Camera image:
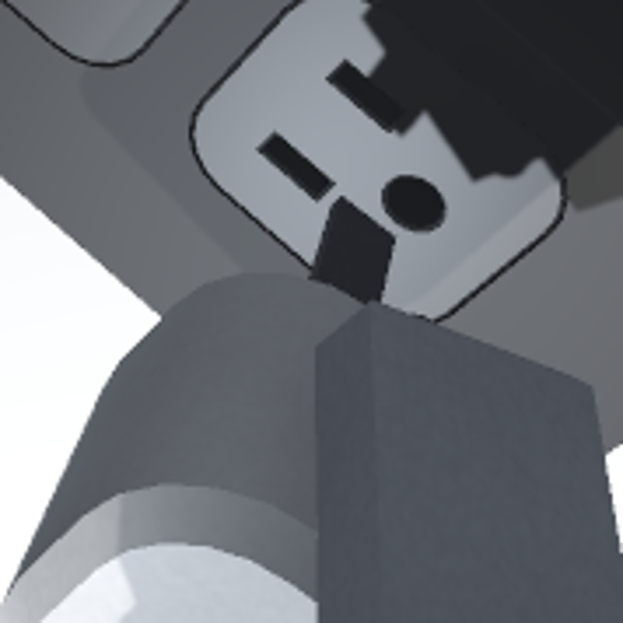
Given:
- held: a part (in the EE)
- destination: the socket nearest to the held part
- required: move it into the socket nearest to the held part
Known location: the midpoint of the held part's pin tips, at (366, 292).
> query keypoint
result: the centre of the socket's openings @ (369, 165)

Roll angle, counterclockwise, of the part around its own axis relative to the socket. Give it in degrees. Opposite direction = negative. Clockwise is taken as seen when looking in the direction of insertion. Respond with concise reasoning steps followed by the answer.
Across its tip, its midline runs from (296, 238) to (436, 346)
Matched to the socket, that would run from (296, 238) to (436, 346)
So it's rolled about 0°
=> 0

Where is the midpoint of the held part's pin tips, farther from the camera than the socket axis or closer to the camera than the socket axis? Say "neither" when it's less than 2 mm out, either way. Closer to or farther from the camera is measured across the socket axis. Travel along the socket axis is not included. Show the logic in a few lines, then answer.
Tip at (366, 292), socket at (369, 165)
Gap along the axis ≈ 14.2 mm
Pushed straight in, it lands at (408, 198)
Its miss has a component of 11.0 px farther from the camera
Scale that way ≈ 7.82 px/mm
Offset = 11.0 / 7.82 = 1.4 mm
=> neither

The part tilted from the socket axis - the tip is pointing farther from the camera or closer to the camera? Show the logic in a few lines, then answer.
If it were straight, the part would be seen about 44° from end-on
It's seen about 41° from end-on
Its rear end leans 44 - 41 = 3° closer to the camera, so its tip points farther from the camera
=> Farther

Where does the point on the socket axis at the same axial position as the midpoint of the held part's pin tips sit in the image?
(324, 256)
